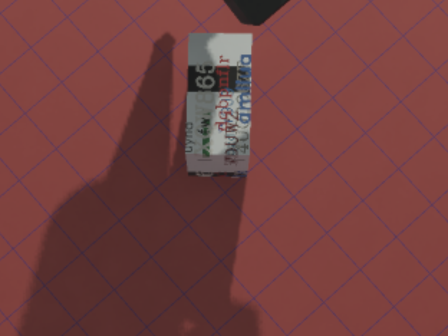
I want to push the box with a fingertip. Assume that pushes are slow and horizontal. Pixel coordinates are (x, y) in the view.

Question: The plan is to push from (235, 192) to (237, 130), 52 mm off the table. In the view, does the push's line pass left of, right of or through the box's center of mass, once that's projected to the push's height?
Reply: Right of it

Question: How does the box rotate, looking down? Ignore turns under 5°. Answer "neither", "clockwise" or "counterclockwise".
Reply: counterclockwise
